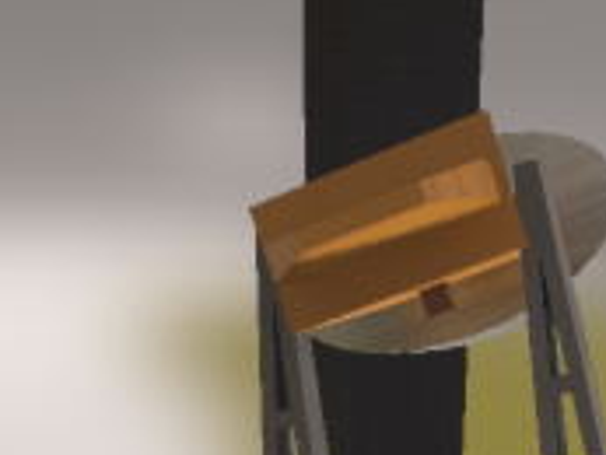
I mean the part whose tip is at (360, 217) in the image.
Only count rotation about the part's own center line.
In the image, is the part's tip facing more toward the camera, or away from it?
Toward
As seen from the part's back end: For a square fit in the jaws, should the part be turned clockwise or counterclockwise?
Counterclockwise
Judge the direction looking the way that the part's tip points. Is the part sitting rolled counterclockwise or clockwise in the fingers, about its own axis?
Clockwise
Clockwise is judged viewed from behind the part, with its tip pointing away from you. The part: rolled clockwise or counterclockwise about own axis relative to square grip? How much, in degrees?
11.6 degrees clockwise
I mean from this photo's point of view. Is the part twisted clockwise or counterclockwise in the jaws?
Counterclockwise
